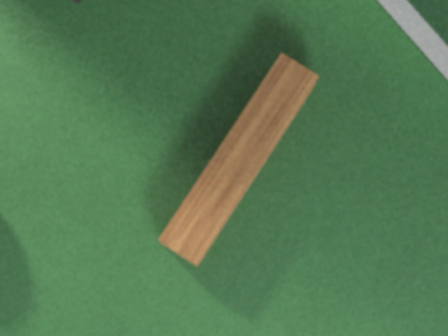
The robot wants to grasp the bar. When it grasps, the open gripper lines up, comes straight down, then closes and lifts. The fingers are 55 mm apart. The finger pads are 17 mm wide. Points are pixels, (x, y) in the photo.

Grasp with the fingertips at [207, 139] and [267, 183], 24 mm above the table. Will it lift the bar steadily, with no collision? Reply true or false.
true
